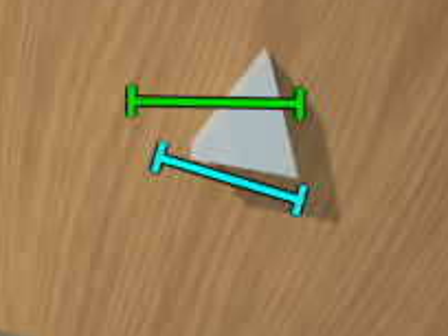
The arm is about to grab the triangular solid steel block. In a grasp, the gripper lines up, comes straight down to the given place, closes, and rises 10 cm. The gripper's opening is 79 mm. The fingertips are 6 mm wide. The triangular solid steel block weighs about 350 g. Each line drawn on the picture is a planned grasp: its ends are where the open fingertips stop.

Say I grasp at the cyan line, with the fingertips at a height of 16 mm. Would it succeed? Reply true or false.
false
